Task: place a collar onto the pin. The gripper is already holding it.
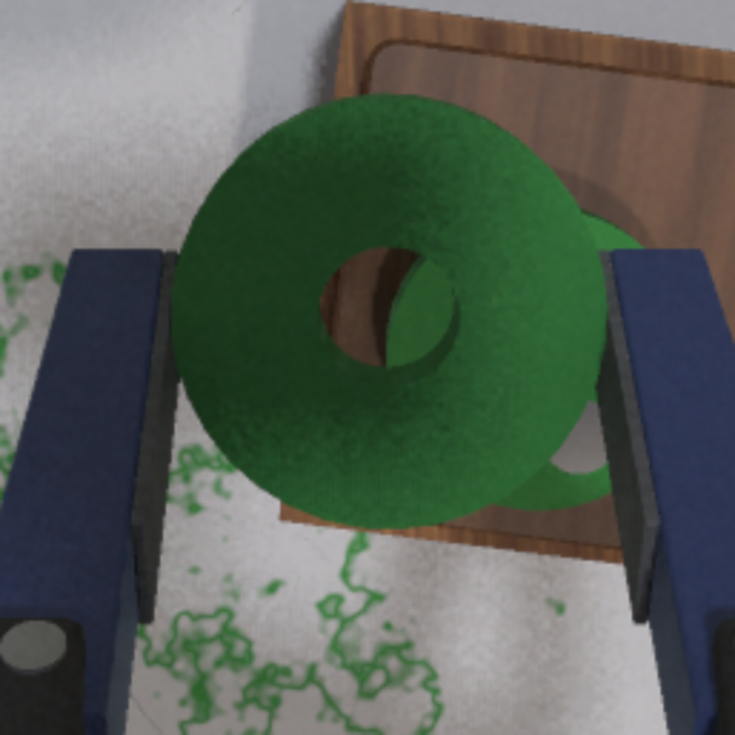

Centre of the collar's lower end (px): (386, 300)
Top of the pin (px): (580, 437)
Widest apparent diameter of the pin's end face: 76 px
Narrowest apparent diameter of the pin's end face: 73 px
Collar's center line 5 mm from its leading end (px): (388, 309)
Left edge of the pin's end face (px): (542, 437)
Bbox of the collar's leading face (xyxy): [179, 93, 594, 502]
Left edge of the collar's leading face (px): (179, 300)
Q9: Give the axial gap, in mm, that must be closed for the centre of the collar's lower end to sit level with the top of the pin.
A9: Can't tell exactly from nearly end-on: about 12 to 33 mm. A look from the side would settle it.
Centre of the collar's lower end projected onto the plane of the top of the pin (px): (382, 270)
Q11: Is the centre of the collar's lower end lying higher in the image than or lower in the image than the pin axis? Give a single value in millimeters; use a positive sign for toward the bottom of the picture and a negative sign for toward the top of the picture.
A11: -17.3
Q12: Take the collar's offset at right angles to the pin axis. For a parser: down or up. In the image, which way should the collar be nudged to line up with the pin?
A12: down
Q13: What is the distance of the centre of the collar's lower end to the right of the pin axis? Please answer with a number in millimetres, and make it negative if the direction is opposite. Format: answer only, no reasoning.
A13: -20.3
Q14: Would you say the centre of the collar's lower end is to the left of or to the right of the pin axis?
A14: Left
